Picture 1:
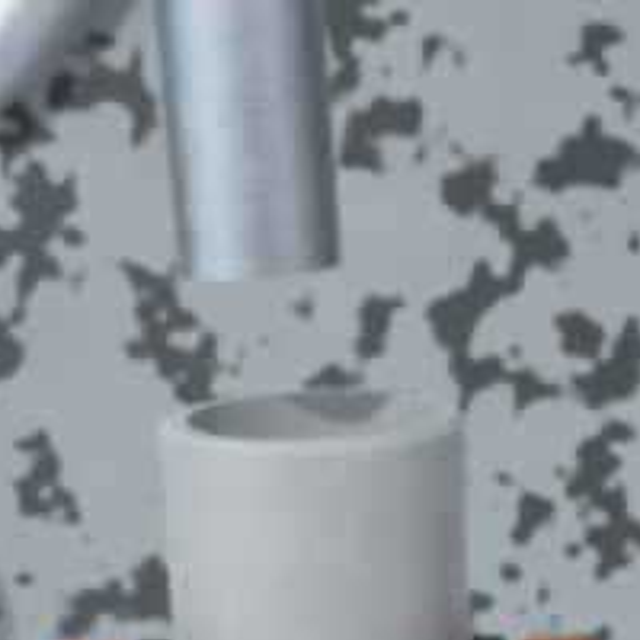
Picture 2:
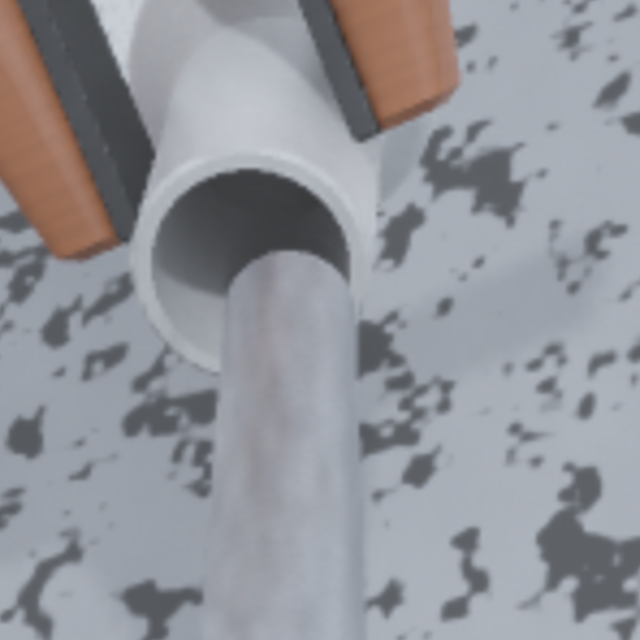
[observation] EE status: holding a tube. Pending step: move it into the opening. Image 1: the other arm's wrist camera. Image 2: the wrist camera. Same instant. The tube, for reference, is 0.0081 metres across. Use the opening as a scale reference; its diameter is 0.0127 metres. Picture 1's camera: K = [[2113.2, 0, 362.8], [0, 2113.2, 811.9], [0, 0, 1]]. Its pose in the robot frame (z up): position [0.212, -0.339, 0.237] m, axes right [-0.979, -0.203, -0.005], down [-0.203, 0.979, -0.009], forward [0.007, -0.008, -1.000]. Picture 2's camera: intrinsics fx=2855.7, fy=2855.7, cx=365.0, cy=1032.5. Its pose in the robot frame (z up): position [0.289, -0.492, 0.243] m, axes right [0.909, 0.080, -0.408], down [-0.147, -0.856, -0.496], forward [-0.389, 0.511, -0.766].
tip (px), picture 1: (261, 269)
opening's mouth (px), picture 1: (312, 414)
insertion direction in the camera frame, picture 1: [0.03, 0.93, 0.36]
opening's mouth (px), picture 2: (251, 269)
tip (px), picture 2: (289, 315)
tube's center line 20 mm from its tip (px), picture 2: (287, 440)
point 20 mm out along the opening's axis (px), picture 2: (230, 385)
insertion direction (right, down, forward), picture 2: [0.02, -0.56, 0.83]
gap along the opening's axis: 7 mm
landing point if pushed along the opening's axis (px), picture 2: (294, 277)
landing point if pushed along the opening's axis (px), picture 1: (267, 410)

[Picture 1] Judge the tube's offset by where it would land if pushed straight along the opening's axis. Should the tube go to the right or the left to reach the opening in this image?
The right

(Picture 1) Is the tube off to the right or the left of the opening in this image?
The left

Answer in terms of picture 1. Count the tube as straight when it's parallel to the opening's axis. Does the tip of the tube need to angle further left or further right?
Further left

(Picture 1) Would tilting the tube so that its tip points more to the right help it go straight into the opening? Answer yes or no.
no

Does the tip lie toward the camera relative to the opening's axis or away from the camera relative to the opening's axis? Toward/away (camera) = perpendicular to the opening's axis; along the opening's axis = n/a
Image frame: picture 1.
away

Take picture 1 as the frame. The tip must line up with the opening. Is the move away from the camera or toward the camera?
toward
